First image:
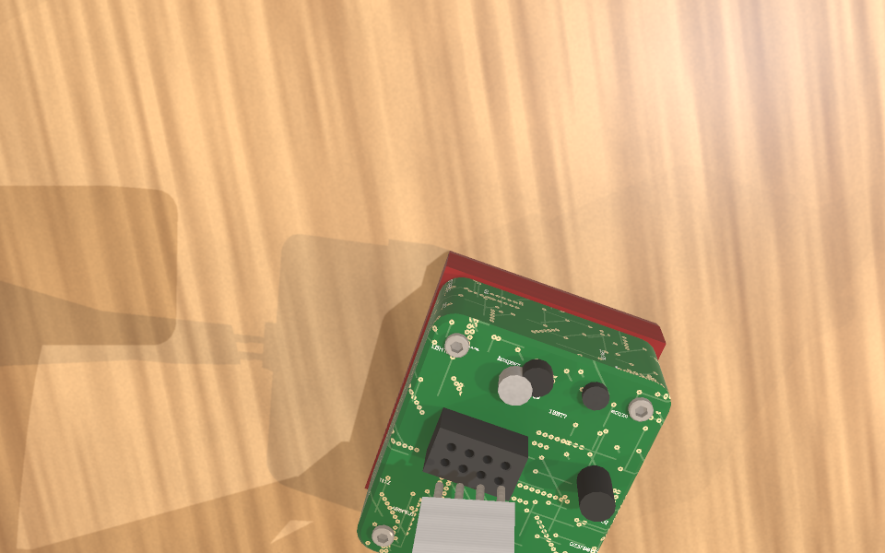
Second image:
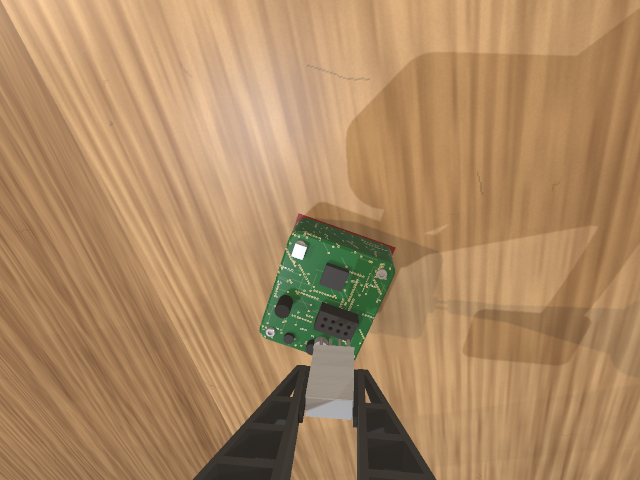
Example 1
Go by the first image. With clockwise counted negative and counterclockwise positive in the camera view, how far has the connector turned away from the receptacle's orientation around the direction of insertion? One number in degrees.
+18.1°
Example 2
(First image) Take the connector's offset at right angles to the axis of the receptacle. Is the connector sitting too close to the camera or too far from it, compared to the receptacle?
Too close
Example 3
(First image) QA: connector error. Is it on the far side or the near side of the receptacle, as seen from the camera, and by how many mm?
Near side, 1 mm
